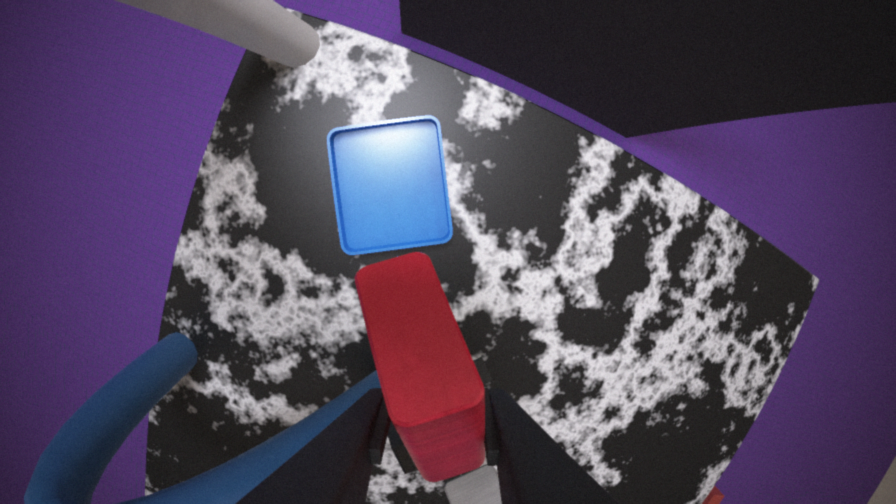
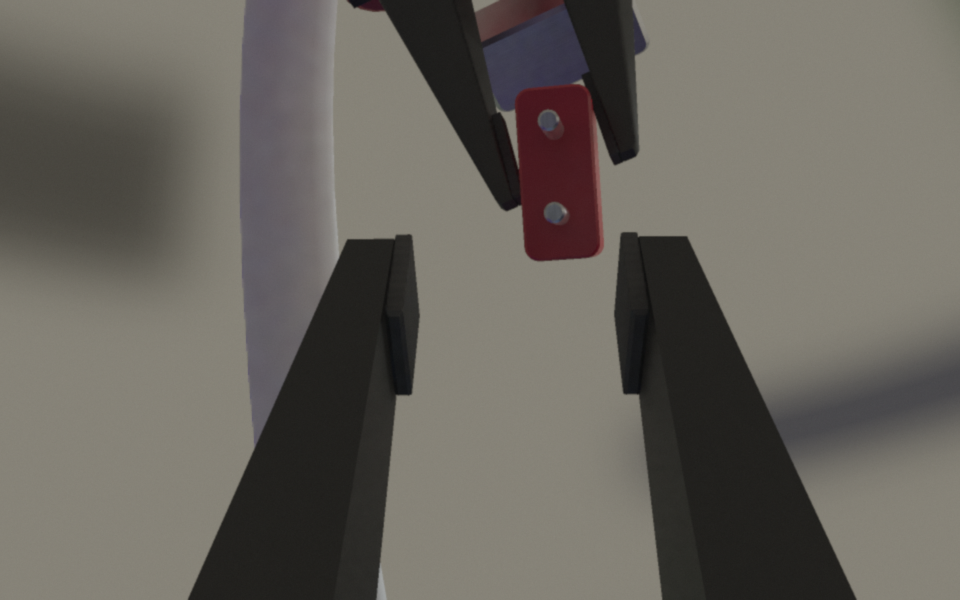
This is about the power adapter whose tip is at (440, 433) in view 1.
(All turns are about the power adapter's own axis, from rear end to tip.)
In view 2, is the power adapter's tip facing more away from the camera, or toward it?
toward

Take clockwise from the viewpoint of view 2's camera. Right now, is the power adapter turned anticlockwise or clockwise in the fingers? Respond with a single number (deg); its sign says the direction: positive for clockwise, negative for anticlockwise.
+18

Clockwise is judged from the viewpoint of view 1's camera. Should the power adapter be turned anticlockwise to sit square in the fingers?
no
